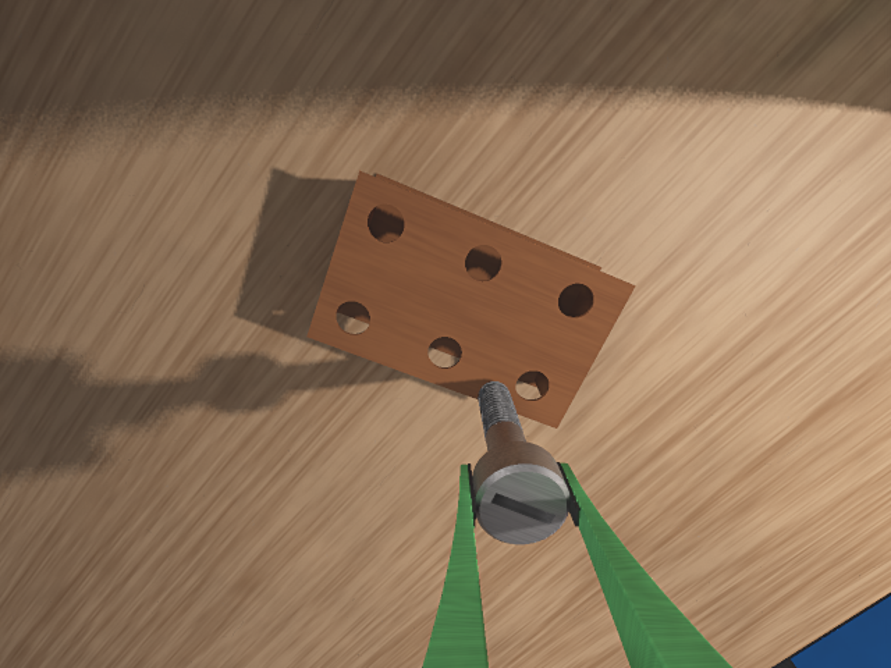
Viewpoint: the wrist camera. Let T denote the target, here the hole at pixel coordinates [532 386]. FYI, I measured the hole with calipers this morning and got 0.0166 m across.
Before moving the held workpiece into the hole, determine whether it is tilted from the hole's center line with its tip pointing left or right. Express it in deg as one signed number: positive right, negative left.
-1
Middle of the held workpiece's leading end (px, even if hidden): [493, 395]
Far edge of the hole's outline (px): [536, 400]
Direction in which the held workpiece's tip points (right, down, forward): [-0.01, -0.30, 0.96]
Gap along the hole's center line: 3.3 mm
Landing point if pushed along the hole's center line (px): [493, 392]
